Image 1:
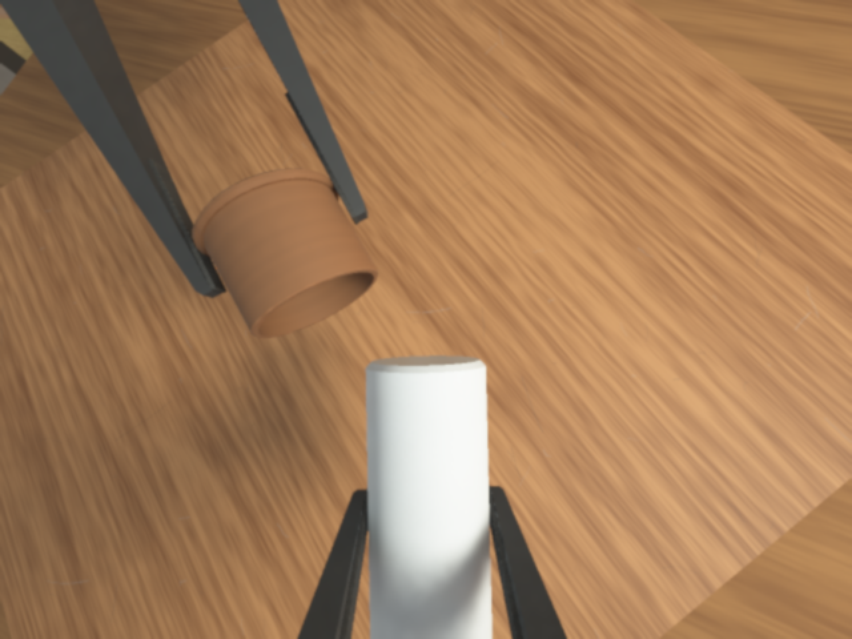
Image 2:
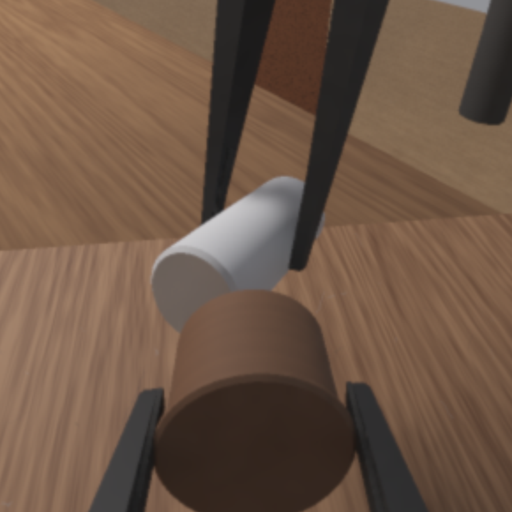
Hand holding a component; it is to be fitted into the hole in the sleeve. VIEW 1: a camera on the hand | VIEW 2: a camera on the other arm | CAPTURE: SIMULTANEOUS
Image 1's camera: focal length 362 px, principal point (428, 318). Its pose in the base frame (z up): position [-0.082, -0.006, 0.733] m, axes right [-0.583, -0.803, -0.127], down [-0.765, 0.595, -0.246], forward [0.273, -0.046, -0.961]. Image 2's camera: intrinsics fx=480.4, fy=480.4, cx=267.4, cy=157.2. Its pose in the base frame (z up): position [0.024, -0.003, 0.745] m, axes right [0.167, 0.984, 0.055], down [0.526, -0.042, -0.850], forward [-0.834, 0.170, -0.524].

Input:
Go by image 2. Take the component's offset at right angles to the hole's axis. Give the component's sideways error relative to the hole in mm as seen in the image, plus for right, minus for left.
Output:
-14.7 mm
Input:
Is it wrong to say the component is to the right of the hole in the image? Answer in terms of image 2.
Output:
Yes
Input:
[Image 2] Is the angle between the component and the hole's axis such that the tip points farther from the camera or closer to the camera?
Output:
Closer
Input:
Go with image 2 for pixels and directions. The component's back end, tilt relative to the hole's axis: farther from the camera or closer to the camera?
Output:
Farther
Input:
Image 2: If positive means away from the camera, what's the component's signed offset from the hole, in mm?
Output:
+4.9 mm
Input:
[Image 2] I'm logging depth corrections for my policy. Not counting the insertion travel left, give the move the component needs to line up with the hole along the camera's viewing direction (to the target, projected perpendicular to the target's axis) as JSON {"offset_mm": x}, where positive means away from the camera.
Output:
{"offset_mm": -4.9}
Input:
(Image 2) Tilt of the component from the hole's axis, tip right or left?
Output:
Left
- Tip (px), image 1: (425, 360)
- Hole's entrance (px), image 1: (319, 305)
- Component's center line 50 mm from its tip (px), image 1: (429, 569)
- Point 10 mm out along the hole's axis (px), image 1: (340, 342)
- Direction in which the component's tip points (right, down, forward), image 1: [-0.02, -1.00, 0.02]
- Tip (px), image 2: (191, 298)
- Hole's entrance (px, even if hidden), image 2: (251, 349)
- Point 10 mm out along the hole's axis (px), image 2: (250, 318)
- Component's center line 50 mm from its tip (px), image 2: (271, 227)
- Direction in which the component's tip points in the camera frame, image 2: [-0.43, 0.24, -0.87]
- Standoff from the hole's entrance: 23.6 mm
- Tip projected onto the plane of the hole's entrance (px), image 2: (182, 366)
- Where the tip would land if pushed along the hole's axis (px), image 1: (377, 277)
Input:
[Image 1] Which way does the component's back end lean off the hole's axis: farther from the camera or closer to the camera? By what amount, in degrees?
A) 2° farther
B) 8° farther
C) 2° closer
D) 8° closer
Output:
B
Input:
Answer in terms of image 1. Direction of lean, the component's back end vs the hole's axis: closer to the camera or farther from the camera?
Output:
Farther
